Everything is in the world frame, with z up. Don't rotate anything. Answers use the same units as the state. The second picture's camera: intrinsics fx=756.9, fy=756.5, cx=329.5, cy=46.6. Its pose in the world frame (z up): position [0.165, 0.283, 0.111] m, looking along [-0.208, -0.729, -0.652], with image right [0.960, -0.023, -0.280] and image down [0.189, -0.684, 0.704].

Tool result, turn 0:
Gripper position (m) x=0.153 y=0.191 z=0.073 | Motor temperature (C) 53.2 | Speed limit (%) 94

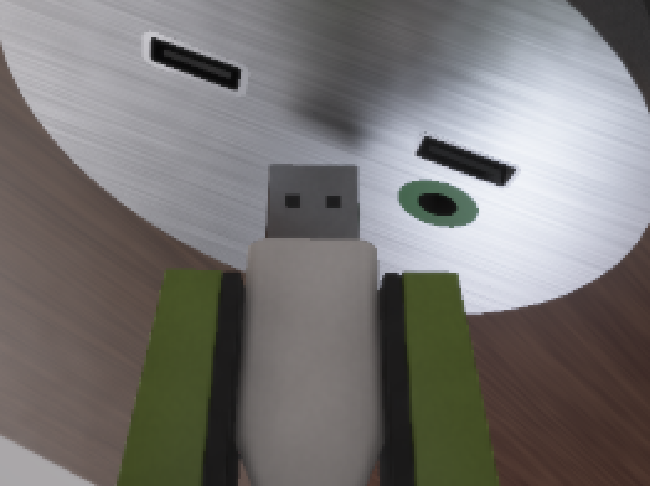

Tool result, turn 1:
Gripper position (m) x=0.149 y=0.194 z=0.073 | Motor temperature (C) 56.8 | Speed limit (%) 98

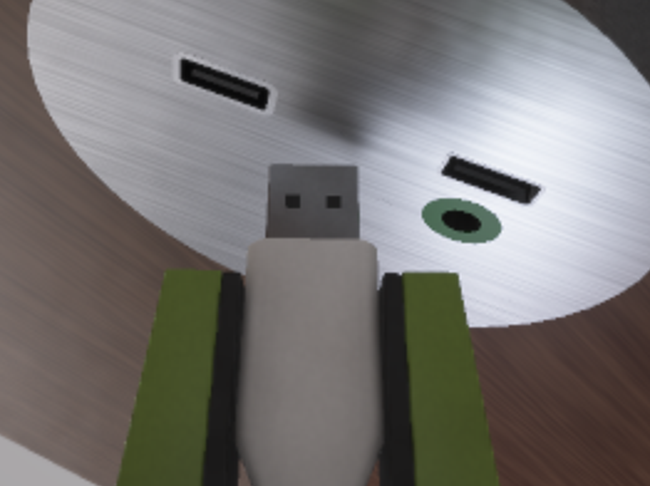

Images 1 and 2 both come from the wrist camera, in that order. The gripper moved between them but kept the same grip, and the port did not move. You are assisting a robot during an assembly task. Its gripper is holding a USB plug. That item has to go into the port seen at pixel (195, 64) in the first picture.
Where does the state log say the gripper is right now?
x=0.149 y=0.194 z=0.073
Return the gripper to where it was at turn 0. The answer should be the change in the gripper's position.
x=0.004 y=-0.003 z=0.000
